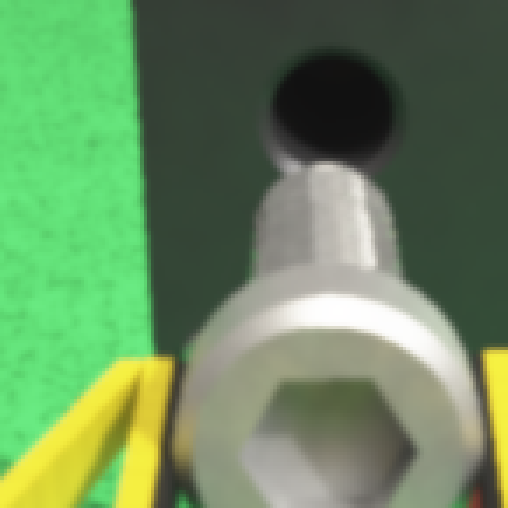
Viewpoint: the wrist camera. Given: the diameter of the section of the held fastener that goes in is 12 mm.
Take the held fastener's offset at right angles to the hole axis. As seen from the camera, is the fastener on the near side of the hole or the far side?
far
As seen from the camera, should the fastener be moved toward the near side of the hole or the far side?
near
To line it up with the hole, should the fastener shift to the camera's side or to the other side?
the camera's side
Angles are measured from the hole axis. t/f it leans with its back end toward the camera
true
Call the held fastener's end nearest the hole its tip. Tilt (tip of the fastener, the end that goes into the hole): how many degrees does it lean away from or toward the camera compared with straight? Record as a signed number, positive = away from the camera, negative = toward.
8°
